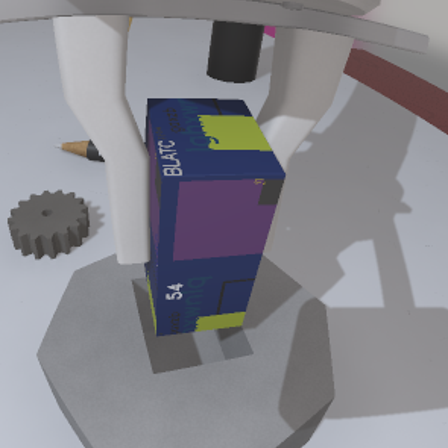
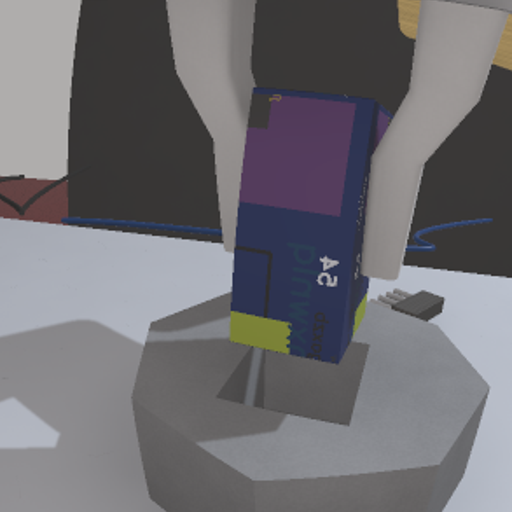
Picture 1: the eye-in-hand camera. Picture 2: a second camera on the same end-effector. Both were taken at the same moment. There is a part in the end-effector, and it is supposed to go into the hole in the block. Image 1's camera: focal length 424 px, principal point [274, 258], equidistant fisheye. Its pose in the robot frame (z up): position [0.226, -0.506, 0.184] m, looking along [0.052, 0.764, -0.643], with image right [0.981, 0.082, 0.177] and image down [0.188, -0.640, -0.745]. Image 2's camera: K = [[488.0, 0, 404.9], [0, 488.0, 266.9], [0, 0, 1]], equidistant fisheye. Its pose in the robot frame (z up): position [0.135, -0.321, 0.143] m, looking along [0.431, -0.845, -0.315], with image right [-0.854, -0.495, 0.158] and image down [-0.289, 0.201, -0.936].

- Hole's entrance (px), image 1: [188, 315]
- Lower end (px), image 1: [188, 286]
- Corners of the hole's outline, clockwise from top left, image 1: [131, 279], [216, 267], [254, 354], [153, 374]
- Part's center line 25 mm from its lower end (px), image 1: [195, 231]
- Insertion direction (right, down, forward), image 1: [-0.18, 0.75, 0.64]
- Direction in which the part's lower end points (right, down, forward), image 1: [-0.22, 0.68, 0.70]
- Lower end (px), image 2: [303, 327]
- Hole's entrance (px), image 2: [301, 368]
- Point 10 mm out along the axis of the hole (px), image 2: [303, 336]
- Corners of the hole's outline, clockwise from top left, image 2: [266, 325], [370, 344], [349, 426], [215, 397]
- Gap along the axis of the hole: 0.013 m
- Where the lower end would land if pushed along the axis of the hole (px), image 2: [300, 370]
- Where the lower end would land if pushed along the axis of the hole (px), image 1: [187, 312]

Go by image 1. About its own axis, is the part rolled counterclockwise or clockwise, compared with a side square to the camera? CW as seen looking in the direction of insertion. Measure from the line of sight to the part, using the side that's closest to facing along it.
Counterclockwise

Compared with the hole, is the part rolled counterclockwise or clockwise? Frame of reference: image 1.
Clockwise

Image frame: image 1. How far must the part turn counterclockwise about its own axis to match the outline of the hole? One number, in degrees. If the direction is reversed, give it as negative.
3

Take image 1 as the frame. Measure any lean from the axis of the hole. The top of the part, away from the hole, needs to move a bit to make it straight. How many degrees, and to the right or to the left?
2° to the left

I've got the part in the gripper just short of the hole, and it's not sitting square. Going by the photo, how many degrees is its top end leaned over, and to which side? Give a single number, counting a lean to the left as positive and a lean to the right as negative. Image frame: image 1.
-2°

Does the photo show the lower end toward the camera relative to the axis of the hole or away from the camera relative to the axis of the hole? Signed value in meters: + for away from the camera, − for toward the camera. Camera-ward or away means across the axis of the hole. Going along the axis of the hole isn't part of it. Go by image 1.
0.001

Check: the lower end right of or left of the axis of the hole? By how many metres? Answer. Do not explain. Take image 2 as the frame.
0.000 m
